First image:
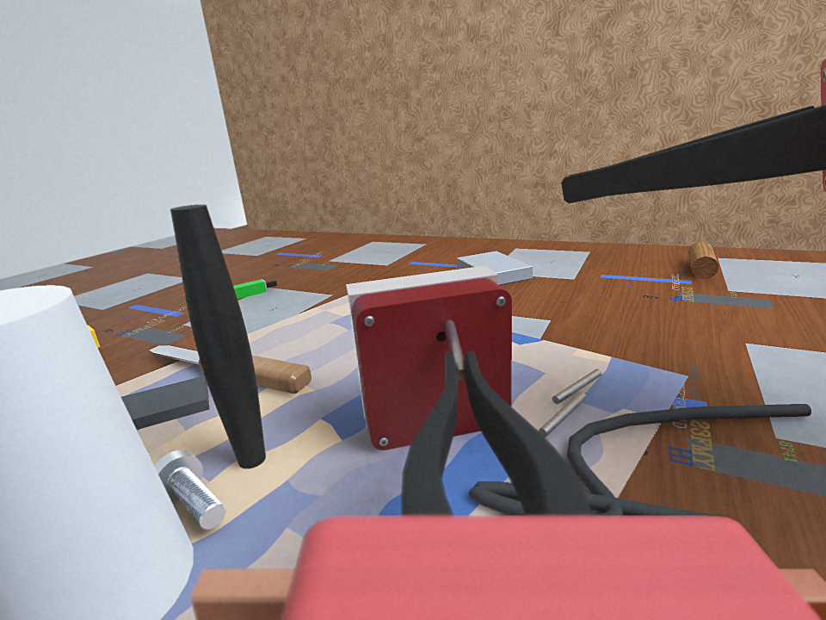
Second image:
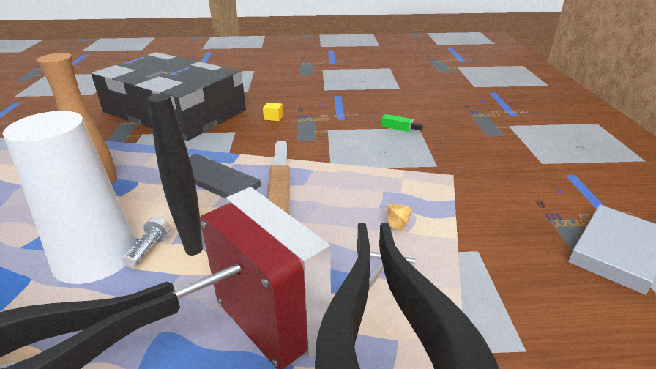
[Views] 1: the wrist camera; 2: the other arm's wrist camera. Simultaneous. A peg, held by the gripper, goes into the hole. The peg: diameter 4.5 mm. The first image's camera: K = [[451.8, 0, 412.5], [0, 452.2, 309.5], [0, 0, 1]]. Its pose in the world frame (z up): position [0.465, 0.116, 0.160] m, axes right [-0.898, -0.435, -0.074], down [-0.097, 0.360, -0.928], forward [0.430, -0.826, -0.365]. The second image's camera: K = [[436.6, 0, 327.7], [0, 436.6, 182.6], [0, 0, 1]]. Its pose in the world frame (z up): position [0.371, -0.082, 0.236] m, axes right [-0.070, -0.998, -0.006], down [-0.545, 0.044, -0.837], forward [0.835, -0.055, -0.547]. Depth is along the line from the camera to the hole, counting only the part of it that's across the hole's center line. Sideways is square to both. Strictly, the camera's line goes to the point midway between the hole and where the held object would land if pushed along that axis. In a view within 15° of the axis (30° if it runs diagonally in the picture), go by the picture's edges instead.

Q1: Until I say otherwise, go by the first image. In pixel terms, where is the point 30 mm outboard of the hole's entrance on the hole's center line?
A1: x=463, y=368
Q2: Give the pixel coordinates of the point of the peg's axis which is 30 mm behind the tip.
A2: x=457, y=360
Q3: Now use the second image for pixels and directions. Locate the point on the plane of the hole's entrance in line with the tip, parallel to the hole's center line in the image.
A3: x=240, y=267
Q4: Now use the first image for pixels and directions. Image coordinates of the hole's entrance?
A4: x=441, y=336
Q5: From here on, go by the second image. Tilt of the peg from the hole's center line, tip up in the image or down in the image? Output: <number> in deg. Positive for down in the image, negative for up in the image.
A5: 6
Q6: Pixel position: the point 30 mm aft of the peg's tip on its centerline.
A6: x=180, y=293
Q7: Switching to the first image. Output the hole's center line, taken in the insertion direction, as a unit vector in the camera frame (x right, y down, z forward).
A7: [-0.21, -0.34, 0.92]
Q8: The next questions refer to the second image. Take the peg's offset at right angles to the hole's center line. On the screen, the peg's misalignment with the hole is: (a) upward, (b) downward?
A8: (a) upward
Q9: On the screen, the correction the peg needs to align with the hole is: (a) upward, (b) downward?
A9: (b) downward
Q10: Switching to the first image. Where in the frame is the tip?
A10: x=449, y=325
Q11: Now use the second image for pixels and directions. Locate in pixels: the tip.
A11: x=239, y=267
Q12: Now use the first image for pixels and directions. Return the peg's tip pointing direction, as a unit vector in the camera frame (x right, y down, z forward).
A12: [-0.03, -0.40, 0.91]
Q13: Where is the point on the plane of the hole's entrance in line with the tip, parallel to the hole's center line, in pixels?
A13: x=448, y=324
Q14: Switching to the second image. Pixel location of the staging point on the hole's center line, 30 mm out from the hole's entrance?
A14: x=183, y=301
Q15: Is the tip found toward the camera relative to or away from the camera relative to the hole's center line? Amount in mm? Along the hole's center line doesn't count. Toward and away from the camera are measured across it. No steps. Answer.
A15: toward, 6.1 mm
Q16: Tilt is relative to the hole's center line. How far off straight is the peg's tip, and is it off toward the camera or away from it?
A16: 9°, toward the camera
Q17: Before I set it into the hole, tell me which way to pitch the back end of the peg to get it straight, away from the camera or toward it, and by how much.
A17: Toward the camera by 9°
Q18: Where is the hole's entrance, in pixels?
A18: x=237, y=270
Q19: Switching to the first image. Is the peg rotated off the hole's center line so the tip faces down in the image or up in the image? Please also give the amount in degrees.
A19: up, 3°
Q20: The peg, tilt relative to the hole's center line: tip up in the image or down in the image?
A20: up
